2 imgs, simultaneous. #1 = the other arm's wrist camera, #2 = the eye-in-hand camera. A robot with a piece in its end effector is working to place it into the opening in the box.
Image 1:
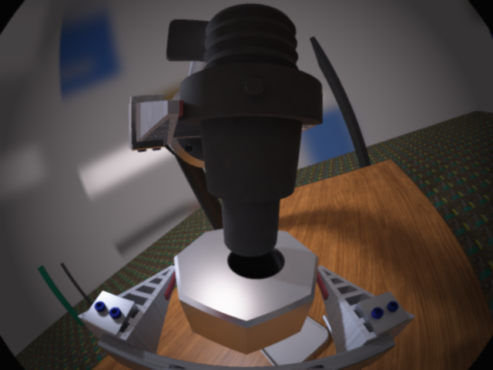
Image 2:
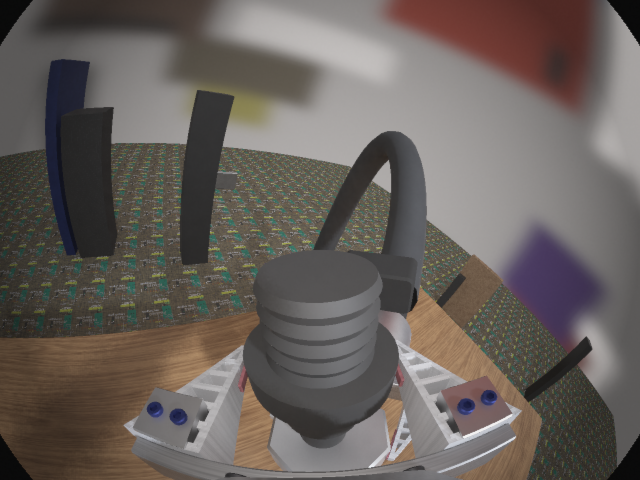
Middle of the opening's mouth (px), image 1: [256, 259]
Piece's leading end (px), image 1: [250, 241]
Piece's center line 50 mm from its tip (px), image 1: [251, 129]
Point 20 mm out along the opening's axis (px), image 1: [257, 222]
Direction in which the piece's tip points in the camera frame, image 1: [0.00, 0.96, 0.27]
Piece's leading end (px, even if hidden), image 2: [323, 429]
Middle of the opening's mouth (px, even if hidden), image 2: [322, 427]
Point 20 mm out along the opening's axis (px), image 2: [321, 411]
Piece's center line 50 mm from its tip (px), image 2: [320, 376]
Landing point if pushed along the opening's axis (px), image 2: [323, 435]
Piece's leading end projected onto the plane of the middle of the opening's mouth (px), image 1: [250, 253]
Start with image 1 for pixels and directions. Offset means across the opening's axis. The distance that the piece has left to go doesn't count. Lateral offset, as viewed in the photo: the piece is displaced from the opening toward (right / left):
Left
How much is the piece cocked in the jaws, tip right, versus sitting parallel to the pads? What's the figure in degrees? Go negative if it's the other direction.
0
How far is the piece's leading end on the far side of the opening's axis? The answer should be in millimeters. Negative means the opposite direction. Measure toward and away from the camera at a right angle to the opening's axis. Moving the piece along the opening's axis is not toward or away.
4.6
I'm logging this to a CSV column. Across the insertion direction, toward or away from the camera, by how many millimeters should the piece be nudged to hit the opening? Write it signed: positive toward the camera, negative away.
4.6
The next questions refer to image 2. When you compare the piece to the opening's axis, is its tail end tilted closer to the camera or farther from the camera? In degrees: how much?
0 deg
